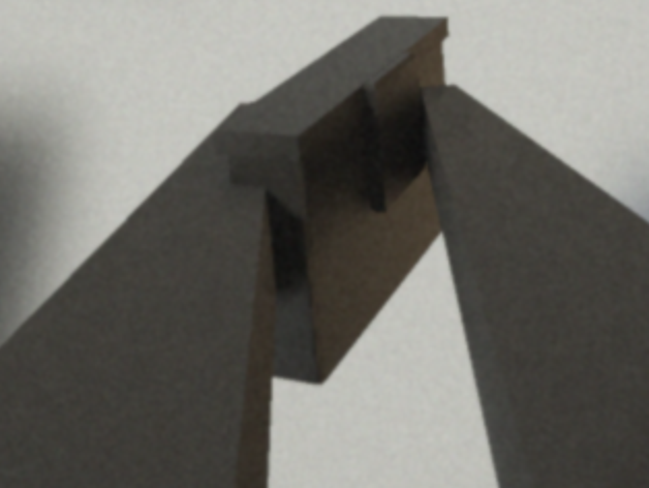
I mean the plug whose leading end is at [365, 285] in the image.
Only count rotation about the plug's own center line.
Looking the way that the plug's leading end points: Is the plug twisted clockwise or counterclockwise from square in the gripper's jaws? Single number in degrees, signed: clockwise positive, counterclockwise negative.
25

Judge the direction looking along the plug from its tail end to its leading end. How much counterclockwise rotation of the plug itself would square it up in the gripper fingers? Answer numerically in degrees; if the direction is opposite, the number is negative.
25

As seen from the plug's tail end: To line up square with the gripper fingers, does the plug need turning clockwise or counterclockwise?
Counterclockwise

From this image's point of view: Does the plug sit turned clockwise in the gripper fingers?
Yes
